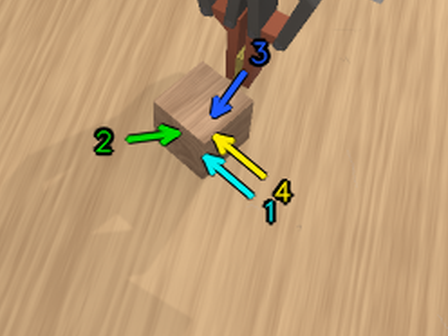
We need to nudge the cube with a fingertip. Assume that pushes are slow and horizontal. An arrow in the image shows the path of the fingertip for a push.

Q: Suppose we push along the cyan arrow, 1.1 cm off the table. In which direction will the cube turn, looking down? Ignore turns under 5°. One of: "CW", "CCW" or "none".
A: CW
